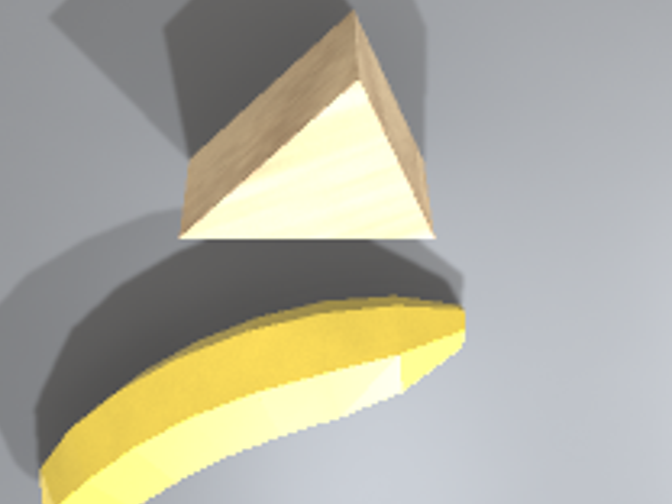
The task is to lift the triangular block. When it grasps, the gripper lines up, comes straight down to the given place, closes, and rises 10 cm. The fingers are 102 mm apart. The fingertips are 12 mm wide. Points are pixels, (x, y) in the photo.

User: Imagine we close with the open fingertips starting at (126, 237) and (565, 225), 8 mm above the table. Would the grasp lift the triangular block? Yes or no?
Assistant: No
